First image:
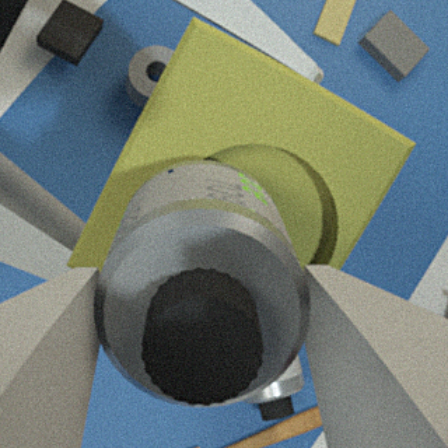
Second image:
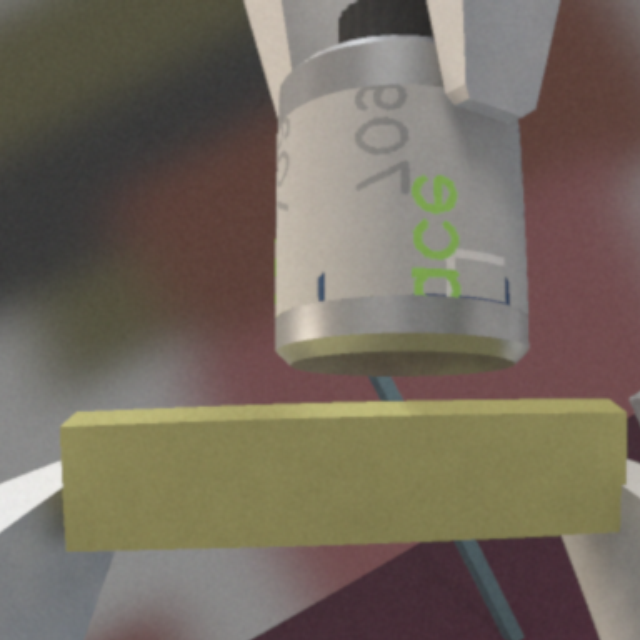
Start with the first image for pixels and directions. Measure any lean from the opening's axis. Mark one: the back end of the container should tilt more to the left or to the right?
left

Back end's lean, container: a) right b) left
a

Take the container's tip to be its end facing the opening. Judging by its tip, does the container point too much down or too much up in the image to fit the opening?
up

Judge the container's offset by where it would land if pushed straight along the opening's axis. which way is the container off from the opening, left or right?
left

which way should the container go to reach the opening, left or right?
right
